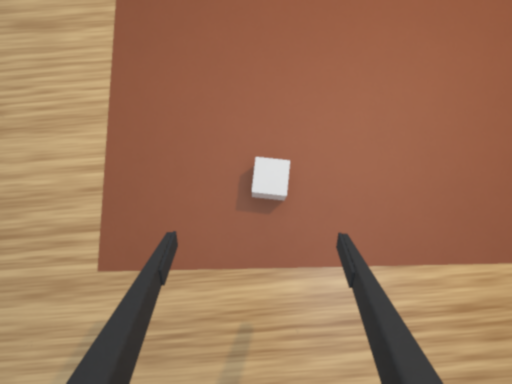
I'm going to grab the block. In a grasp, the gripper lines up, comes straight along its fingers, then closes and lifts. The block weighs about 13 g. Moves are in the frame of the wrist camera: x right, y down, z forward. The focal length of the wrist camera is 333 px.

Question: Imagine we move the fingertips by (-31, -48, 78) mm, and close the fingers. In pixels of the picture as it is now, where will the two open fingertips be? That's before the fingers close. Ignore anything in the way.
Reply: (160, 160) and (271, 161)

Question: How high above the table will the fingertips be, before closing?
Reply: 16 mm

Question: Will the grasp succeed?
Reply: No

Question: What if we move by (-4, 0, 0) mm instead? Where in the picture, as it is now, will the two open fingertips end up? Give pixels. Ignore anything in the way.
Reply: (169, 238) and (329, 239)

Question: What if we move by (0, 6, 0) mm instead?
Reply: (177, 249) and (336, 251)

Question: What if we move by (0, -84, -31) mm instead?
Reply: (160, 53) and (354, 54)

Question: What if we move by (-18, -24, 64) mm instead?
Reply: (173, 191) and (290, 192)

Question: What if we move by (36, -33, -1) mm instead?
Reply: (245, 174) and (406, 176)

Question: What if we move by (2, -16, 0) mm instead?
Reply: (180, 206) and (340, 208)

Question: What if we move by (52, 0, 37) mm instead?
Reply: (271, 229) and (403, 231)

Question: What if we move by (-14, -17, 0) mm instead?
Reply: (150, 206) and (309, 207)
